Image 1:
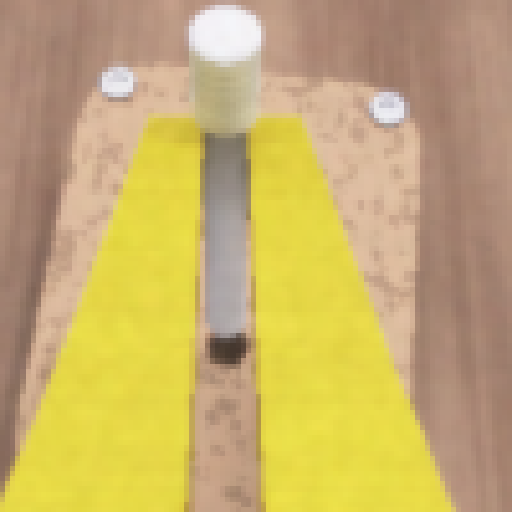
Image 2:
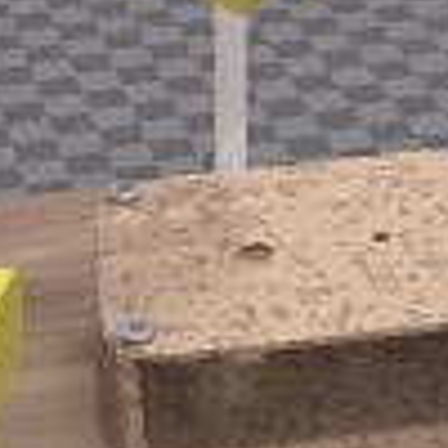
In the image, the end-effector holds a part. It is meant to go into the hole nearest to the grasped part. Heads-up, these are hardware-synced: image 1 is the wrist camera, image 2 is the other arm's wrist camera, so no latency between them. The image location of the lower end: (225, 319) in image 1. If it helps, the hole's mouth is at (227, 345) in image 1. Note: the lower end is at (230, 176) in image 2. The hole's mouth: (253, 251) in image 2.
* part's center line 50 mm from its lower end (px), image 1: (225, 90)
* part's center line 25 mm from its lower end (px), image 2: (230, 36)
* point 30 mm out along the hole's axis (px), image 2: (242, 91)
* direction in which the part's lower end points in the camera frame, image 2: [-0.04, 0.90, 0.43]
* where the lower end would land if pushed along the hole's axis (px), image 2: (236, 253)
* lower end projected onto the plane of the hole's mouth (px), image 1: (225, 365)

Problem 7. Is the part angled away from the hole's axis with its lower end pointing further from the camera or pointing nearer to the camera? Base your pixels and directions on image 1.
nearer

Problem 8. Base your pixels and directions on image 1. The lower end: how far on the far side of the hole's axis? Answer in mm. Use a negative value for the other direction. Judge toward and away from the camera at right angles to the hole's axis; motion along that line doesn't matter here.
-2.9

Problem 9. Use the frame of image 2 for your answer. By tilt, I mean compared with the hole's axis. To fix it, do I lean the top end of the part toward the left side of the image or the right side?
Left side

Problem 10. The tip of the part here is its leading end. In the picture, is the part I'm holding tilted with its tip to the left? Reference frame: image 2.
Yes
